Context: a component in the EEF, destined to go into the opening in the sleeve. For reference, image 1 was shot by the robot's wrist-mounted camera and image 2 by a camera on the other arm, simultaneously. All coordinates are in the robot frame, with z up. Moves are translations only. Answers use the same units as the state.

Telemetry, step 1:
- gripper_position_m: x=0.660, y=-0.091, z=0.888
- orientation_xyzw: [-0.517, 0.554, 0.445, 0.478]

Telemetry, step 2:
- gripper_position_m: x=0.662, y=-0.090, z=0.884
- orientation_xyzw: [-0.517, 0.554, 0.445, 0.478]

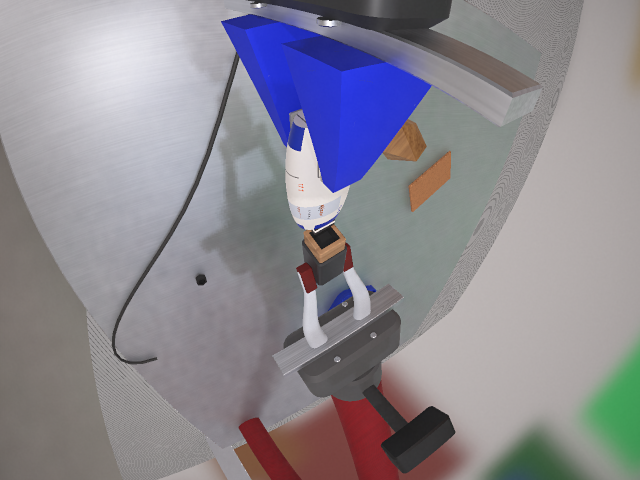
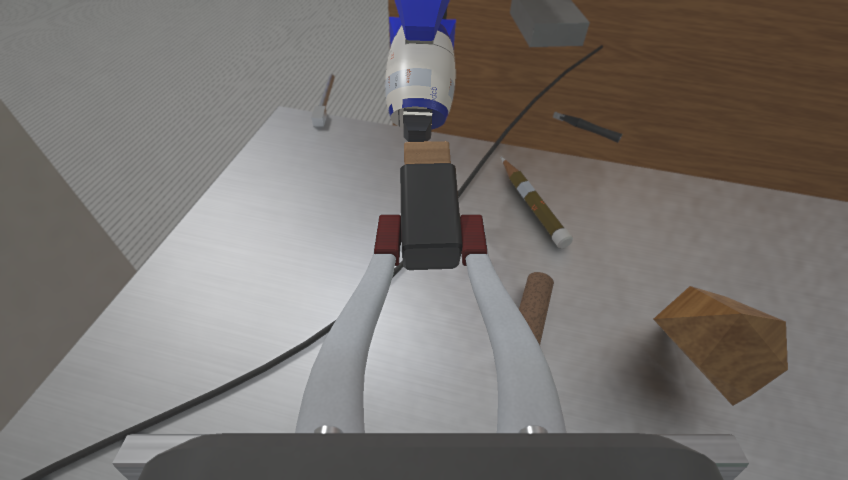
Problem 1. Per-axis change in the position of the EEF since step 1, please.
x=0.002, y=0.001, z=-0.004

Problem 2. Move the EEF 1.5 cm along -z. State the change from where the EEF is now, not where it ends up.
x=0.000, y=0.000, z=-0.015
